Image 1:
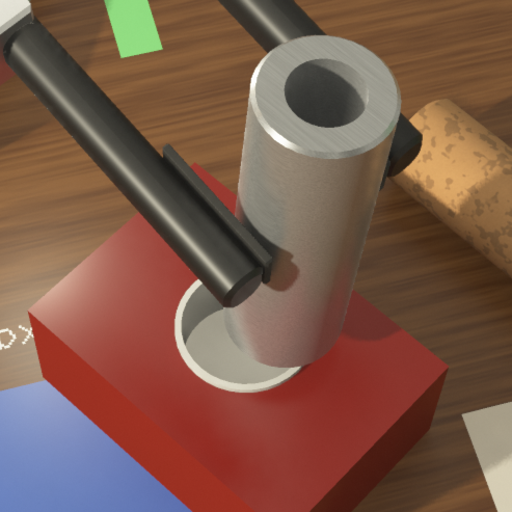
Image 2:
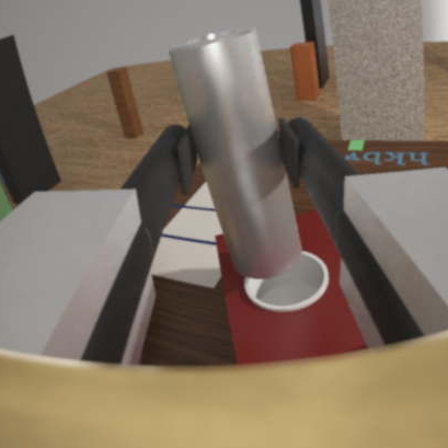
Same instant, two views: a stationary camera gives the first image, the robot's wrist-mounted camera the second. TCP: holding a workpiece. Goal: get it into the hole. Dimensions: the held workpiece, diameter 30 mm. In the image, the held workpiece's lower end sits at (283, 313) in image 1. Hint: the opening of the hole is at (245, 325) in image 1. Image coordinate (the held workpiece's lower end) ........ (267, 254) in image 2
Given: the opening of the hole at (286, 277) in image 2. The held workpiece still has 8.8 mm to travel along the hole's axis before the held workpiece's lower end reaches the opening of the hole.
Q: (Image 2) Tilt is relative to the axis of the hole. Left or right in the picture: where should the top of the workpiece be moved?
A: Right

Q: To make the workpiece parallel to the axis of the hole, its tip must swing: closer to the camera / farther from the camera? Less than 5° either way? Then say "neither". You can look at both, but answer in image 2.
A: neither

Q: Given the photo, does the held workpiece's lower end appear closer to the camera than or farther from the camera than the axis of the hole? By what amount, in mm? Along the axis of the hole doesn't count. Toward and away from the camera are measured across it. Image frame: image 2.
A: Farther, 7 mm

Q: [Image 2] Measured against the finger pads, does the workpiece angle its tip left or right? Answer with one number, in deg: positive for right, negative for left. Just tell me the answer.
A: 10
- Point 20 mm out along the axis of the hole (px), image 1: (247, 288)
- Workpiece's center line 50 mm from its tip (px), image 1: (304, 207)
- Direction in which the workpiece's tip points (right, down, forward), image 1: [-0.07, 0.49, 0.87]
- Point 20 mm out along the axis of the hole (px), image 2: (280, 242)
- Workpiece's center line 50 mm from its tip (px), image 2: (239, 151)
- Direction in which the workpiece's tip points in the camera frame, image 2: [0.20, 0.91, 0.37]
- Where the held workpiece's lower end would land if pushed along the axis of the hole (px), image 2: (270, 269)
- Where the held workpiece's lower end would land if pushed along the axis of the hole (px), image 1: (281, 329)
